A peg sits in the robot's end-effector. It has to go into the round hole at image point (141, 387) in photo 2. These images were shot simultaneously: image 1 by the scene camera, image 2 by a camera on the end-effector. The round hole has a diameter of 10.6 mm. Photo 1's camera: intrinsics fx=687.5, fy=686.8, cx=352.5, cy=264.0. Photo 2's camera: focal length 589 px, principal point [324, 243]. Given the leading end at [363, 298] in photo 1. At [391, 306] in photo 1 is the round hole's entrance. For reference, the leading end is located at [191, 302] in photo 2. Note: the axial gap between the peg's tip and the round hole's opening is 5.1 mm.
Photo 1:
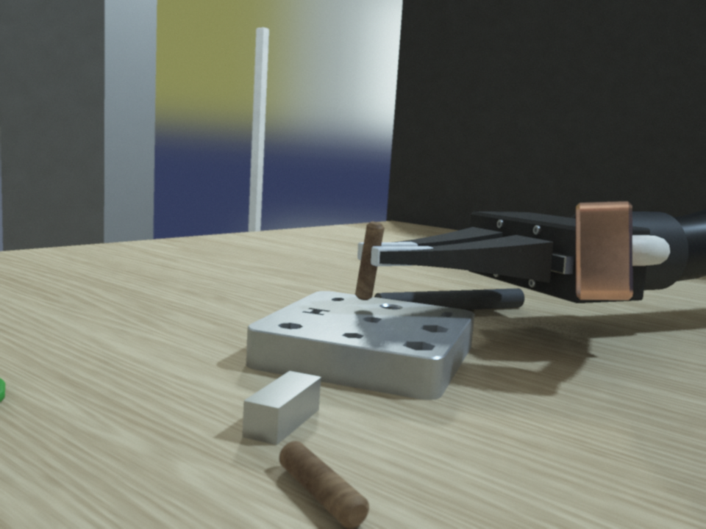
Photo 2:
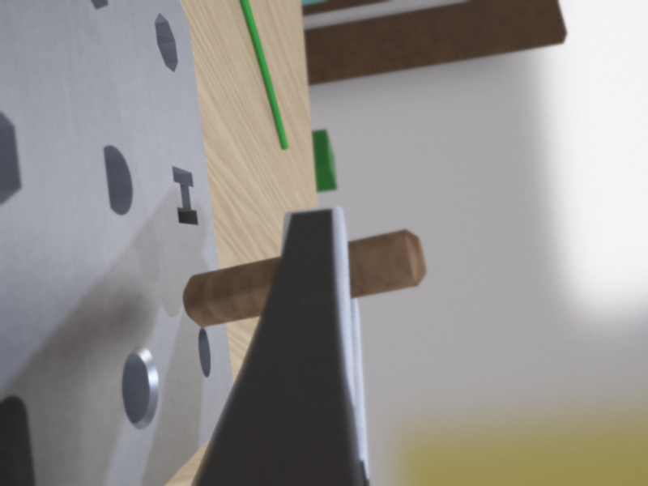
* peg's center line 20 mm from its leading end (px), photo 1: [369, 262]
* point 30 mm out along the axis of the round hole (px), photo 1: [395, 251]
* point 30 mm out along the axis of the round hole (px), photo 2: [331, 367]
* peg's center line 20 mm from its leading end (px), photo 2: [298, 280]
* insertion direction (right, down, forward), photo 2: [-0.98, 0.13, 0.12]
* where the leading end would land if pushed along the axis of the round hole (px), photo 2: [164, 305]
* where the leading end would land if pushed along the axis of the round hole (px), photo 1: [362, 307]
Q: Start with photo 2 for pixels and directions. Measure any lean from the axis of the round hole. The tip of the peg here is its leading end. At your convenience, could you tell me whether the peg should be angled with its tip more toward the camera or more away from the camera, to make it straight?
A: Toward
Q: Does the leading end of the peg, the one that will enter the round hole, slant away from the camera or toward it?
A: away
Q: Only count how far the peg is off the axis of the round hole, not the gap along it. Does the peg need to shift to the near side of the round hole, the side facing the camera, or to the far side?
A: near
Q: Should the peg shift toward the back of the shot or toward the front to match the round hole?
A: Toward the front
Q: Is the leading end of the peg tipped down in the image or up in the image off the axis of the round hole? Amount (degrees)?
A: 4° down
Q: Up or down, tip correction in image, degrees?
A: Up 4°
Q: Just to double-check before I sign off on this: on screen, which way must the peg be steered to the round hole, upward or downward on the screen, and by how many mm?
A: Downward, 12.8 mm
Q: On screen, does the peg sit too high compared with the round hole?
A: Yes
